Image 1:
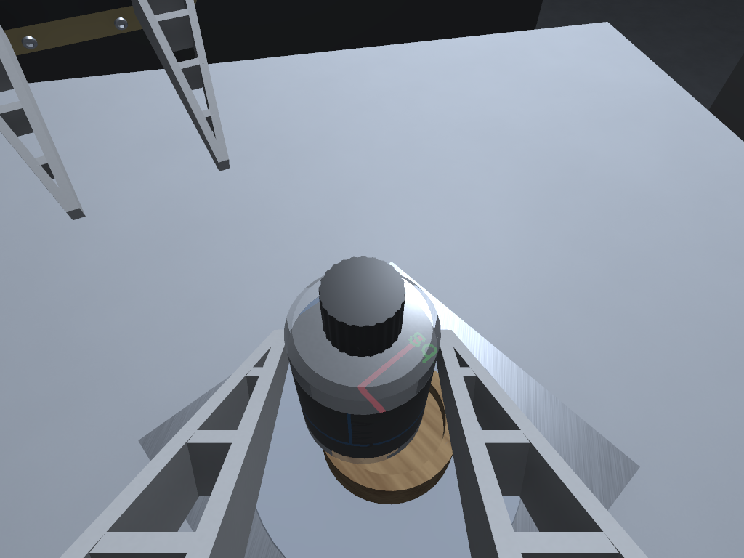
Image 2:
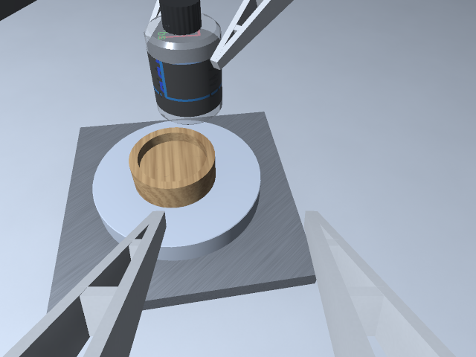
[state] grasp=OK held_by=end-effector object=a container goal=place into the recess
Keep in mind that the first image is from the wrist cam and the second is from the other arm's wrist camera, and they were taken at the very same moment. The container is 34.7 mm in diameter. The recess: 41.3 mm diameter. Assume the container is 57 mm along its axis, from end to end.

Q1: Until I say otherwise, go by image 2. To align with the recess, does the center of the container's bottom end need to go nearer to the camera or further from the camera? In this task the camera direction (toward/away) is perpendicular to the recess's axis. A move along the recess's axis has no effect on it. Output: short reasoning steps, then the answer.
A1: Image 2: bottom at (190, 106), recess at (172, 155)
Image 1: bottom at (363, 405), recess at (388, 415)
Let g be the gap along the axis, d the offset away from image 2's camera, and s the offset to the right in image 2
s ≈ 13.6 mm
In image 2 it looks 25.0 mm out along the axis: 0.7 g + 0.71 d - 0.03 s = 25.0
In image 1 it looks 2.3 mm out along the axis: 0.38 g - 0.61 d - 0.69 s = 2.3
Solving: g = 34.1 mm, d = 2.1 mm
Answer: nearer

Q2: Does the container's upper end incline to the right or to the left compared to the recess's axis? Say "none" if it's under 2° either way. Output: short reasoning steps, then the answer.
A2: Bottom at (190, 106)
50 mm back along its center line: (181, 14)
If it were straight, that would be at (181, 14)
The difference has a component of 0.6 px to the left
At about 2.3 px/mm, that's 0.6 / 2.3 = 0.3 mm
Its upper end leans asin(0.3 / 50) = 0° that way
Answer: none

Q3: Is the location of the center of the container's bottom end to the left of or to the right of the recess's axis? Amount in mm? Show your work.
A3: Bottom at (190, 106), recess at (172, 155)
Gap along the axis ≈ 34.2 mm
Pushed straight in, it lands at (194, 150)
Its miss has a component of 22.6 px to the right
Scale that way ≈ 1.66 px/mm
Offset = 22.6 / 1.66 = 13.6 mm
Answer: 13.6 mm right

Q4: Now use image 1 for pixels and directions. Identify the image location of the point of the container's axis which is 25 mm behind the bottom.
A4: (363, 364)

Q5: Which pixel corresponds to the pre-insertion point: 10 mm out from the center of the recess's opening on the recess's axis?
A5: (389, 404)

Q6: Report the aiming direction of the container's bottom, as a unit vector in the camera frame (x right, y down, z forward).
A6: [-0.01, 0.61, 0.79]

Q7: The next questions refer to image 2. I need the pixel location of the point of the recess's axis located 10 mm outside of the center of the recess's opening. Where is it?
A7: (170, 143)

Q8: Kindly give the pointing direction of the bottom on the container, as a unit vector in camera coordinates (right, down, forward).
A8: [-0.03, 0.67, 0.74]

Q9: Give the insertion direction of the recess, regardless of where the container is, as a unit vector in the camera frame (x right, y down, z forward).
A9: [-0.03, 0.66, 0.75]

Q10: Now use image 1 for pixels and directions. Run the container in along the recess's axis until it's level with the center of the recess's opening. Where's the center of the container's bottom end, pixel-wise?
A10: (364, 445)
